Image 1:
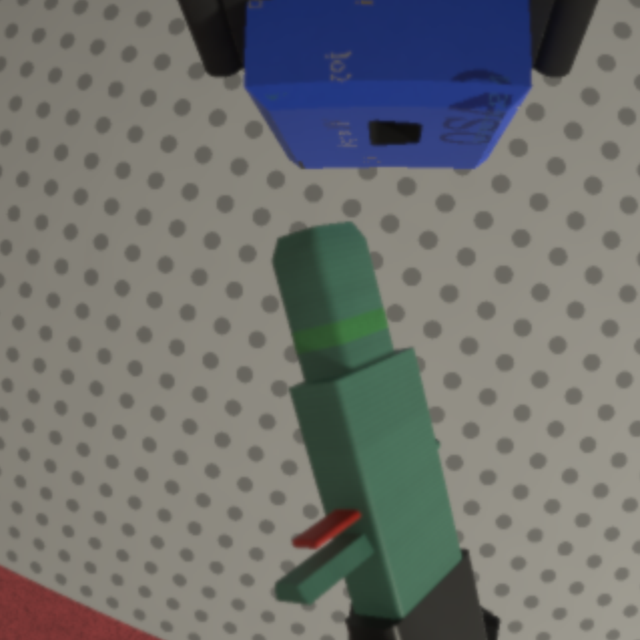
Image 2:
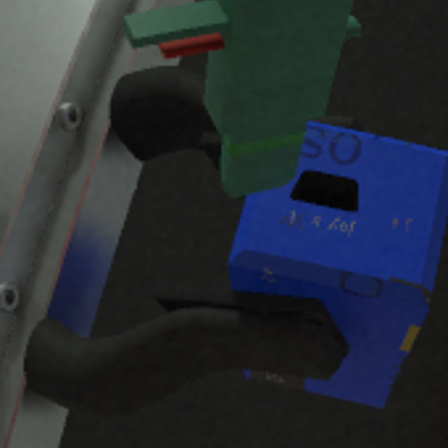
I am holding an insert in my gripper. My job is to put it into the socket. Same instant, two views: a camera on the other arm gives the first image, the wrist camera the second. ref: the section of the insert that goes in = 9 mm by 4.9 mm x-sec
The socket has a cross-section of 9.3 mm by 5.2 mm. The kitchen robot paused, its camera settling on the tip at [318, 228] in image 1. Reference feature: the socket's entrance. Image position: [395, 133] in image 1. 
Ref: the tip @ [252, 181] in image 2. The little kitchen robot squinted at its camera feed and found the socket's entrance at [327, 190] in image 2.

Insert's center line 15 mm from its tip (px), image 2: [267, 92]
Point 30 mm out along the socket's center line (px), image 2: [340, 58]
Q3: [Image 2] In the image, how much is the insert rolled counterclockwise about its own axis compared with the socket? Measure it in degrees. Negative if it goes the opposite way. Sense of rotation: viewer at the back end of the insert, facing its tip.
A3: 34
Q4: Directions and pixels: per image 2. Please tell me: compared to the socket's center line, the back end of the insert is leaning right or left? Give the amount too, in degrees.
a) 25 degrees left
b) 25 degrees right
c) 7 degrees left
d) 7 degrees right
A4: d
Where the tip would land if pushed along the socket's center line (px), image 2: [255, 220]
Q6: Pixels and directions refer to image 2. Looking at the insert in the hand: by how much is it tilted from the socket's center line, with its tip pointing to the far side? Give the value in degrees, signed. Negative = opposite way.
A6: -13
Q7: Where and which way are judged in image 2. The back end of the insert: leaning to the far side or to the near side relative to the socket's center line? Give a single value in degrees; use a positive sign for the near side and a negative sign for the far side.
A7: -13
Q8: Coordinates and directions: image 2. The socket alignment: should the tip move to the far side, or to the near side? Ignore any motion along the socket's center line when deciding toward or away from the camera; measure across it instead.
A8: Far side
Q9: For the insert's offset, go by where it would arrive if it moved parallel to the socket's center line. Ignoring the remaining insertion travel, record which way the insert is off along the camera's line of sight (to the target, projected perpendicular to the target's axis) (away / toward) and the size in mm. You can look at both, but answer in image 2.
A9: Toward, 4.9 mm
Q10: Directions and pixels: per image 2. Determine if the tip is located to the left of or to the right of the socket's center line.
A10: Left
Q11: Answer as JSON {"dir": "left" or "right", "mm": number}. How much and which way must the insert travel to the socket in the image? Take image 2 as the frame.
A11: {"dir": "right", "mm": 9.4}
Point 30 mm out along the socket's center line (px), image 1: [395, 428]
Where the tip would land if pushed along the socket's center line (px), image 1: [318, 109]
